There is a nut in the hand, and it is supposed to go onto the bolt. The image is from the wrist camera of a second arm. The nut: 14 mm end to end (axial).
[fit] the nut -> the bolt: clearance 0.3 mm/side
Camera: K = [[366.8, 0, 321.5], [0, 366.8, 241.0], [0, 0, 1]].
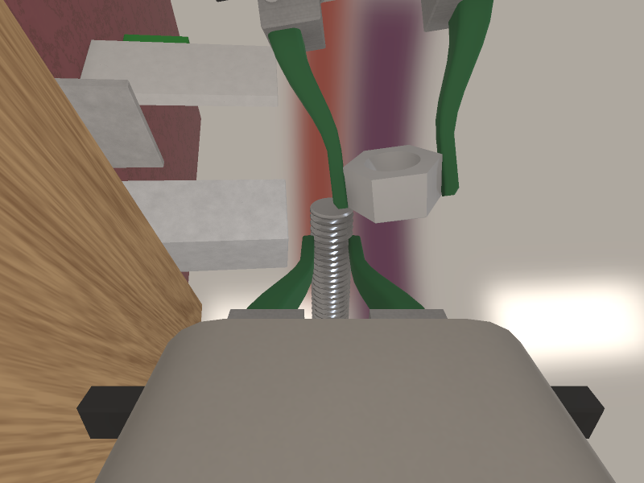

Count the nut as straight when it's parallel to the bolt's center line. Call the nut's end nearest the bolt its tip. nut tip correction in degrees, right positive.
-8.1

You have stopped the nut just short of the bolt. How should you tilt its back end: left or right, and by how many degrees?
Right, 8.1°

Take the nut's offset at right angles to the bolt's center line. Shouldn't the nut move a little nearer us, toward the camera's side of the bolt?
No

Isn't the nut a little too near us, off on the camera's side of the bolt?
Yes

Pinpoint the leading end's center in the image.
(394, 201)

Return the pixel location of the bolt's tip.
(331, 206)

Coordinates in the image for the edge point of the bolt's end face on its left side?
(311, 205)

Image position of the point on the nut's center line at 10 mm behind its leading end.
(392, 172)

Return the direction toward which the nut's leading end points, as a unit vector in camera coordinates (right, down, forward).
[0.14, 0.85, 0.51]

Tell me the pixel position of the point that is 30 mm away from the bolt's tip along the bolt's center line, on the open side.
(333, 119)

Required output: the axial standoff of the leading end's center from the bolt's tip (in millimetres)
6.9

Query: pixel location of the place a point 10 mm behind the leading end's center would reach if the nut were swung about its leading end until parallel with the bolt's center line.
(397, 171)
